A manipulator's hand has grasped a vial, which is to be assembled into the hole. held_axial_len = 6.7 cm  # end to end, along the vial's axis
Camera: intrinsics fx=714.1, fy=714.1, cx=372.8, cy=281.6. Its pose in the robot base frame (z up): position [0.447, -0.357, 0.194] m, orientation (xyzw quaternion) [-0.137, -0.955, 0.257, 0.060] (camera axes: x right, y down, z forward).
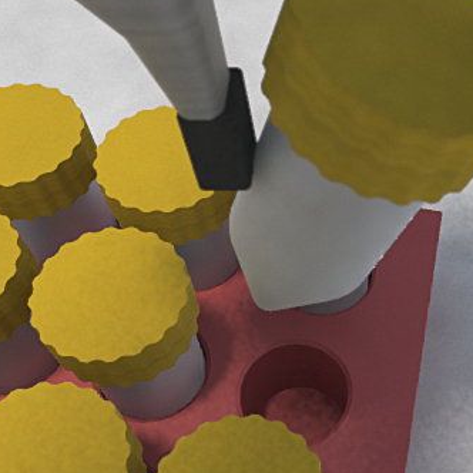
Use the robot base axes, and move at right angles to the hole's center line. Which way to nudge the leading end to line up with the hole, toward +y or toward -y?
+y
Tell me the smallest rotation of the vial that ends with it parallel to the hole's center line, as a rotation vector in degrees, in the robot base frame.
[6, 19, 0]
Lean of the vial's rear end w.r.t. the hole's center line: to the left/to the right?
Right
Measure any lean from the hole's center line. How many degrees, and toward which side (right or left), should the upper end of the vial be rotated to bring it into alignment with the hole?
19° to the left
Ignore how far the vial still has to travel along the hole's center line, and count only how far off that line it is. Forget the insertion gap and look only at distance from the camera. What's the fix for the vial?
Move it toward the camera.
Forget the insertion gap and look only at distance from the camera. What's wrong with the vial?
Too far from the camera.
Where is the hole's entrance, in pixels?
(294, 391)
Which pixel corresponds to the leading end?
(268, 296)
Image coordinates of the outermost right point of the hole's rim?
(347, 382)
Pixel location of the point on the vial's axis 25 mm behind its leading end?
(308, 226)
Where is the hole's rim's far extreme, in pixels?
(286, 343)
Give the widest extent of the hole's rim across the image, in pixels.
109 px
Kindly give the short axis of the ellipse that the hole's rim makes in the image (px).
101 px
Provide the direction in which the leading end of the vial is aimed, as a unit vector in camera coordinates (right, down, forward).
[-0.38, 0.47, 0.80]
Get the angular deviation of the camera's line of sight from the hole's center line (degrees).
22 deg
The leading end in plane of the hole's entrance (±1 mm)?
No
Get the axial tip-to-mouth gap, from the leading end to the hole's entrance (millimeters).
44 mm
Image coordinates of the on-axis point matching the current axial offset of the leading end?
(281, 304)
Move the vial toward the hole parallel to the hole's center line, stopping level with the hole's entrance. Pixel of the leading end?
(283, 385)
